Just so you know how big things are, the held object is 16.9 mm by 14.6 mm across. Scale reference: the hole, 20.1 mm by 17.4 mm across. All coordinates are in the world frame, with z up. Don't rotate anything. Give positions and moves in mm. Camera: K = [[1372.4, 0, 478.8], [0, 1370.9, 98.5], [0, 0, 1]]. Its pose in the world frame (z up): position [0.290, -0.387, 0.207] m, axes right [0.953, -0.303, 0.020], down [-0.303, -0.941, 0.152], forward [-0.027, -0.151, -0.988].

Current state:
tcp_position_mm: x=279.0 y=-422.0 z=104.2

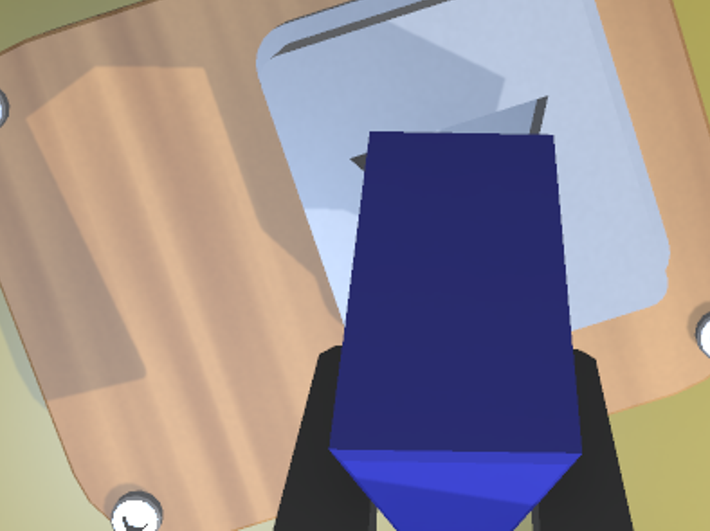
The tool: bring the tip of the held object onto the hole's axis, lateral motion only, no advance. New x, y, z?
x=279.1 y=-423.7 z=104.2
